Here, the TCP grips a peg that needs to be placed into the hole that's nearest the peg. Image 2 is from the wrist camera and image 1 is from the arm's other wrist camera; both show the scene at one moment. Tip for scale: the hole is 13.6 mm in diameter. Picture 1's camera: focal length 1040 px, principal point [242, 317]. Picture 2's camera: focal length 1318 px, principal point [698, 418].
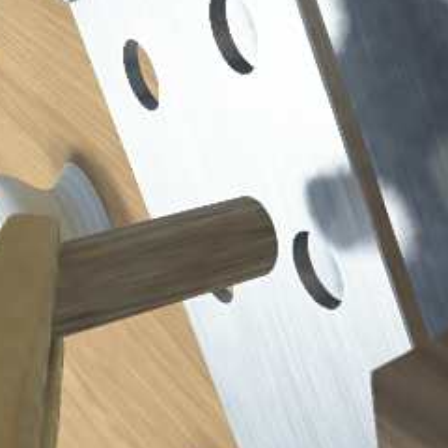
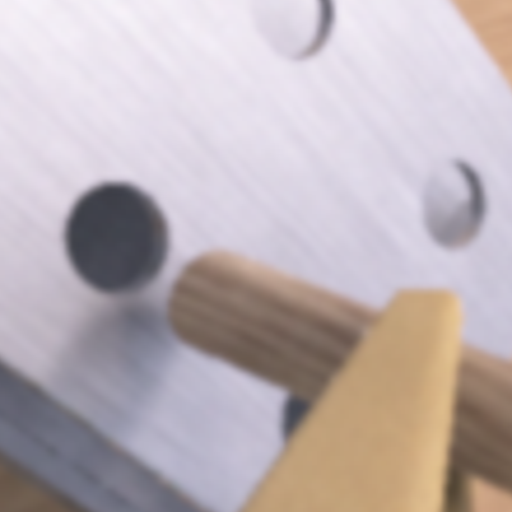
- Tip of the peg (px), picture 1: [253, 236]
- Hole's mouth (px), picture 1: [317, 270]
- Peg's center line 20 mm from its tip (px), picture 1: [140, 267]
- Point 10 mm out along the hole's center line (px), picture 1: [265, 294]
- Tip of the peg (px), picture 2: [213, 300]
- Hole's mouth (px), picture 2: [118, 238]
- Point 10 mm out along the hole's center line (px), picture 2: [168, 244]
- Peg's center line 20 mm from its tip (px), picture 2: [326, 348]
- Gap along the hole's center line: 9.0 mm
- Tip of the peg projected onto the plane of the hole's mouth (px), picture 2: [169, 293]
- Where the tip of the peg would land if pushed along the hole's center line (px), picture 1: [300, 215]
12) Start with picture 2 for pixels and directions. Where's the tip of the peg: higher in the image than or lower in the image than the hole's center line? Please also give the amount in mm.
5.7 mm lower
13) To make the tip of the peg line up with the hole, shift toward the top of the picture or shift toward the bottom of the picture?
Up
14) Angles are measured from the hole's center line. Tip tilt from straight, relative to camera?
3° toward the camera.
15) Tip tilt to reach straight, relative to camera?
3° away from the camera.
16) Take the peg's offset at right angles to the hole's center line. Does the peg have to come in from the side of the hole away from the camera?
Yes
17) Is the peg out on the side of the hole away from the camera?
Yes
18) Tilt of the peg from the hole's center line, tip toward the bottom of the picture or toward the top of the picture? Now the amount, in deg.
10 degrees up
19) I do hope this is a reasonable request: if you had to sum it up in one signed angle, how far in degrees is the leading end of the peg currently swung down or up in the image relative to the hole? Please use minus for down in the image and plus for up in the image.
+10°
